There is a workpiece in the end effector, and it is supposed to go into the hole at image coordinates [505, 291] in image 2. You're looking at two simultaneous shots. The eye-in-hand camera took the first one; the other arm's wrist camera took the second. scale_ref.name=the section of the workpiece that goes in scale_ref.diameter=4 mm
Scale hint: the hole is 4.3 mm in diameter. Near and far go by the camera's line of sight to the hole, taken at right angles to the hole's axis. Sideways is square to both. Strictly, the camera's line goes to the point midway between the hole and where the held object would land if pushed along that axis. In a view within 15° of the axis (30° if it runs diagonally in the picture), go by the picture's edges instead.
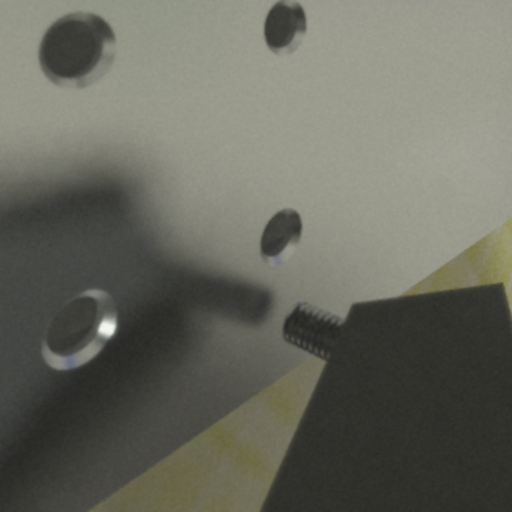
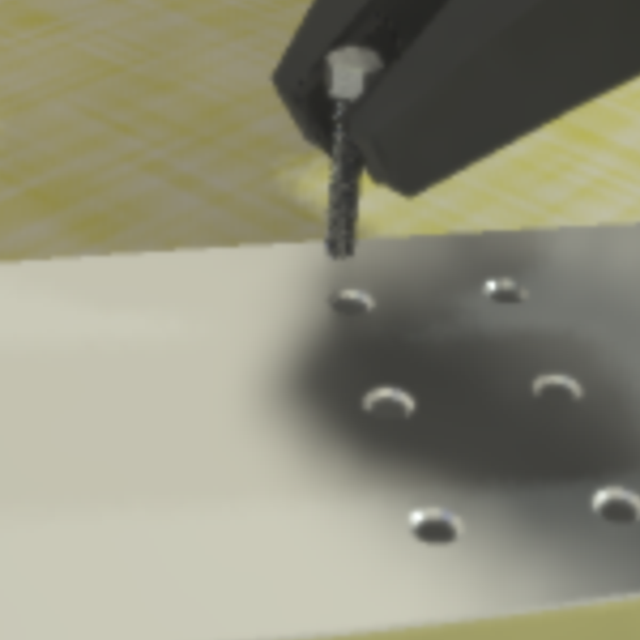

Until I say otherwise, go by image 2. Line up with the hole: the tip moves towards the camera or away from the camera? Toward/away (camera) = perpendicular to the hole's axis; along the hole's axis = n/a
towards

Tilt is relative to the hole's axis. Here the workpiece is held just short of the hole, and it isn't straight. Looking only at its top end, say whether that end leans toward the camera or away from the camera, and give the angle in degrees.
Toward the camera, 2°

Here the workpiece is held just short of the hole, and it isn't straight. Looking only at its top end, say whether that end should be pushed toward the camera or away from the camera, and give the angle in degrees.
Away from the camera, 2°

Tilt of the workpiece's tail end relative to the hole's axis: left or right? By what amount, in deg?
right, 1°
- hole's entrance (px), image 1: [81, 329]
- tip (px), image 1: [295, 321]
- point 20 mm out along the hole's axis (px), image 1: [265, 450]
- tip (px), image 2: [339, 253]
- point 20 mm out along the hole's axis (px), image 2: [523, 150]
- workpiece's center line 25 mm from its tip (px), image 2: [354, 75]
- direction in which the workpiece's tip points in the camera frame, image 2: [-0.09, 0.81, 0.58]
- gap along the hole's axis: 2.3 mm
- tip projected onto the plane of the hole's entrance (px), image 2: [338, 268]
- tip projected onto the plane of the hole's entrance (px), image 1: [279, 313]
